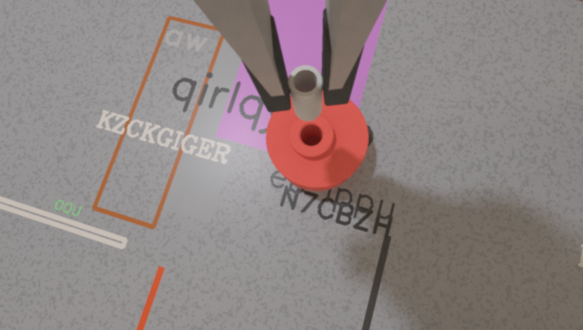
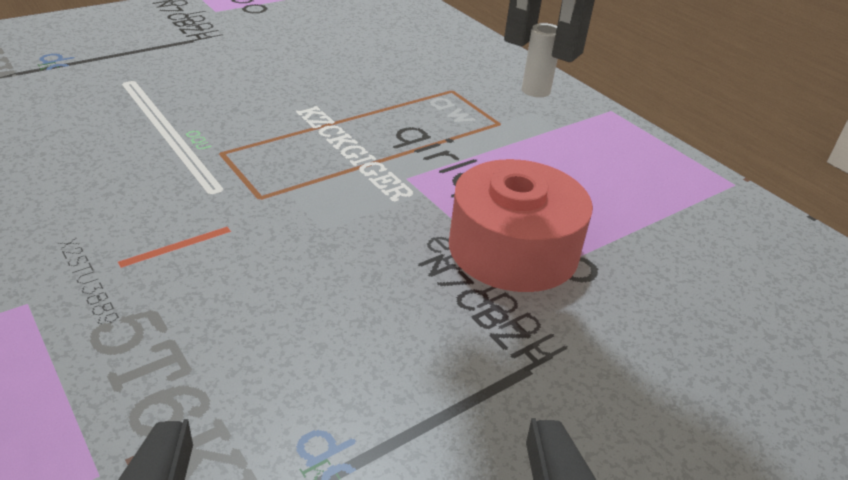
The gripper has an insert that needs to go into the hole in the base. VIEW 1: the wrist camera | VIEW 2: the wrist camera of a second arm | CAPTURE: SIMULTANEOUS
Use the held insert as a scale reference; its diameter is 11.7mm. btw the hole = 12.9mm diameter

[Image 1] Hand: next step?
It's lined up and straight, so push it straight in.
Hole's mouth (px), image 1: (311, 134)
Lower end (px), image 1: (308, 107)
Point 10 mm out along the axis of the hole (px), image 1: (310, 129)
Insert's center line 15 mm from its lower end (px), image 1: (306, 93)
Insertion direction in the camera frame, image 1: [0.06, 0.17, 0.98]
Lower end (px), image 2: (536, 90)
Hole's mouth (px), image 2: (519, 182)
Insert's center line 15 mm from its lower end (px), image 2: (542, 55)
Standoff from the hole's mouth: 4.4 cm
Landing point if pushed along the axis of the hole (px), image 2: (518, 182)
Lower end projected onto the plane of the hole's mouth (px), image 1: (310, 135)
